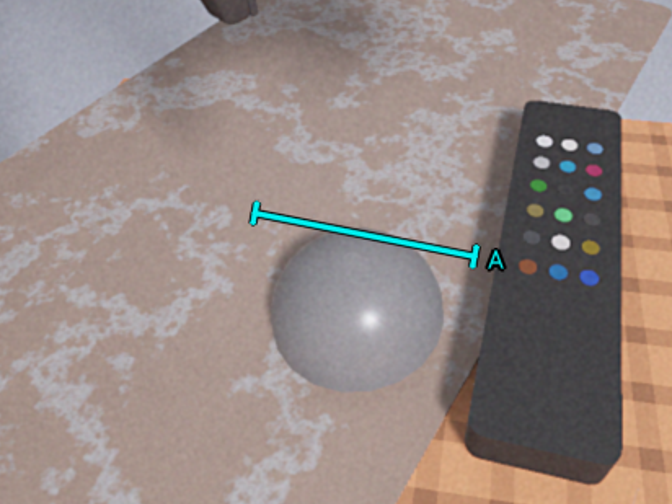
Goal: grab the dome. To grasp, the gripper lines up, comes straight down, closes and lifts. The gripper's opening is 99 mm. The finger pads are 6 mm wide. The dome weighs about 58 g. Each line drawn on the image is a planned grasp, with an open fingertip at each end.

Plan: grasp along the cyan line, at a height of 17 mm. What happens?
A finger catches its edge, and pushes it aside.
